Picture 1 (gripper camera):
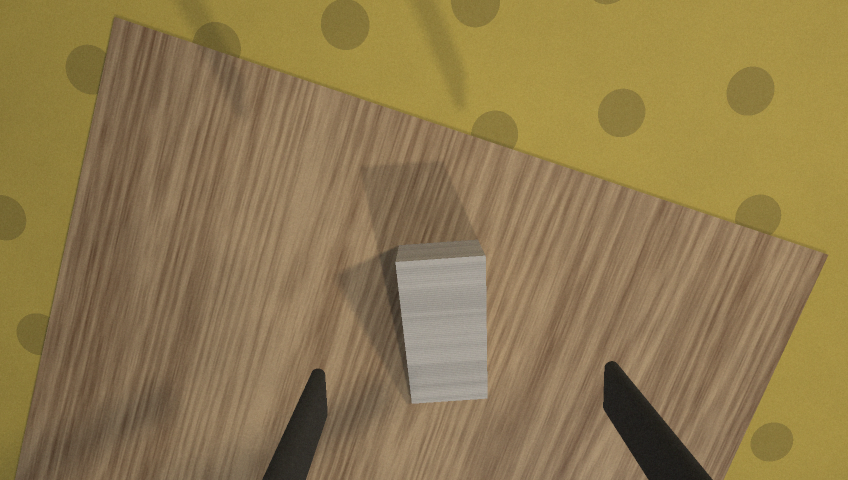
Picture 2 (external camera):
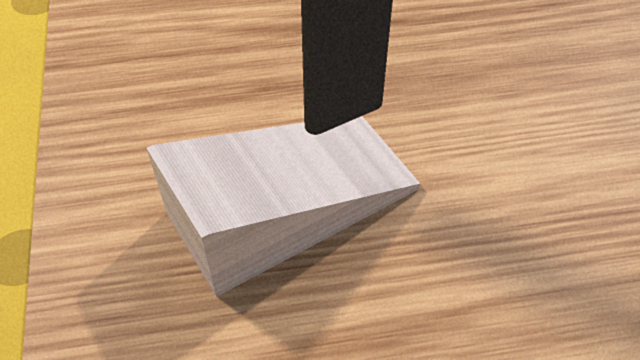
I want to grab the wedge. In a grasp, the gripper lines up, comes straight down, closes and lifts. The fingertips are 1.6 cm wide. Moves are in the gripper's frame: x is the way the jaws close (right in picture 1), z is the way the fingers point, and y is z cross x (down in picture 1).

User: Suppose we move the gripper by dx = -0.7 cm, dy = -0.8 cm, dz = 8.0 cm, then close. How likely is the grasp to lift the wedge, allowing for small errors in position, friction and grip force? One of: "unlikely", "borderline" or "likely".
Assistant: likely
